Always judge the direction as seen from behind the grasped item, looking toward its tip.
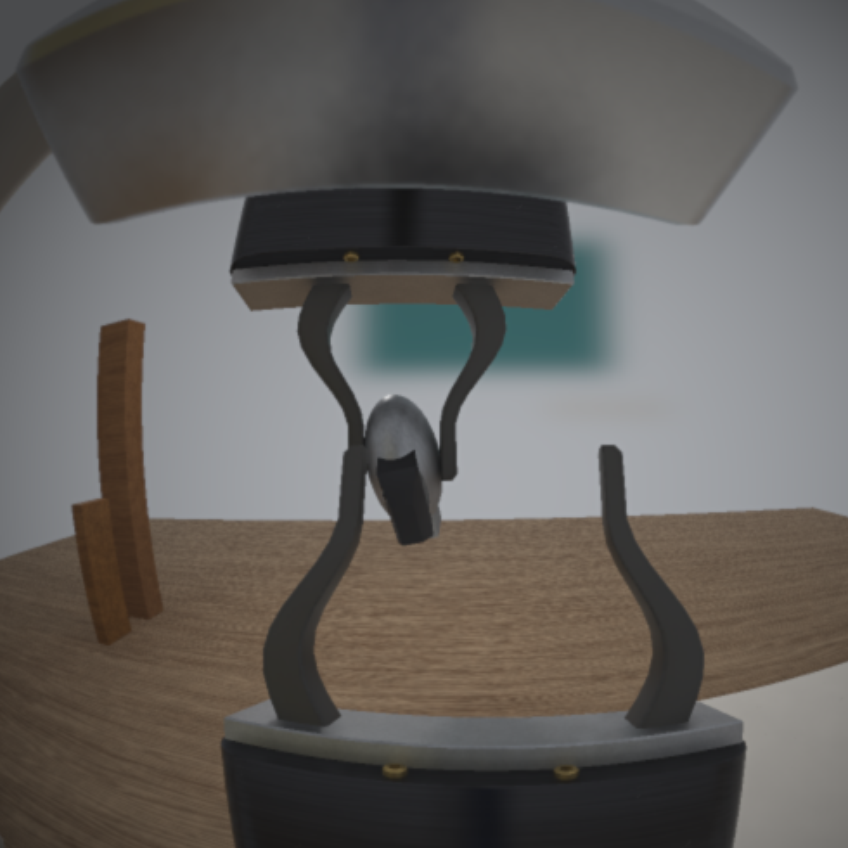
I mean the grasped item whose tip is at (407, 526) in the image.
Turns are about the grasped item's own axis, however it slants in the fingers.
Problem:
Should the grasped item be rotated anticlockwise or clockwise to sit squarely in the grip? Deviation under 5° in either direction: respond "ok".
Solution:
anticlockwise
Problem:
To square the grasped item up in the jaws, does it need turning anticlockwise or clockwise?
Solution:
anticlockwise
